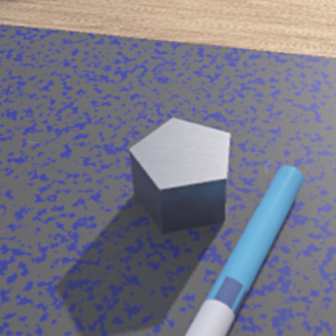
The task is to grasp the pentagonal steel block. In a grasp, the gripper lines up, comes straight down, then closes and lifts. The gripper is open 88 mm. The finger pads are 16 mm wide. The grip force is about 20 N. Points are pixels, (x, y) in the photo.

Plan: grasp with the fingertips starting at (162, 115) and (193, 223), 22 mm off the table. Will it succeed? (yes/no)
yes
